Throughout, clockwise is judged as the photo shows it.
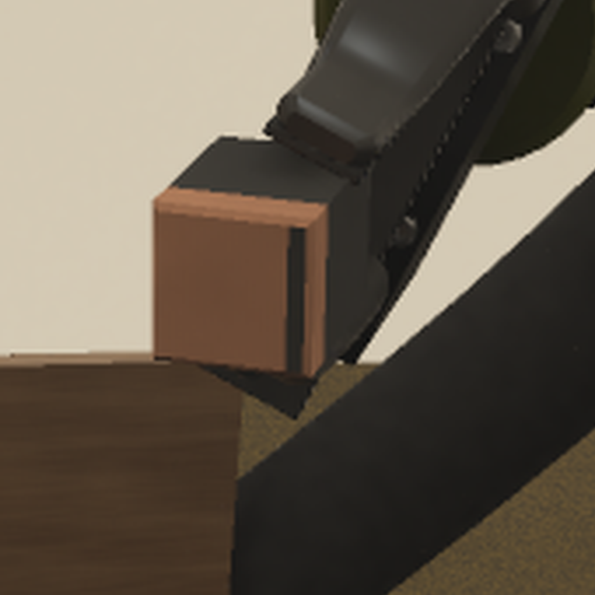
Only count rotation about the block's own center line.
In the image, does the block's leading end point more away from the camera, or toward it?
toward
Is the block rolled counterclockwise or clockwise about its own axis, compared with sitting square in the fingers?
counterclockwise
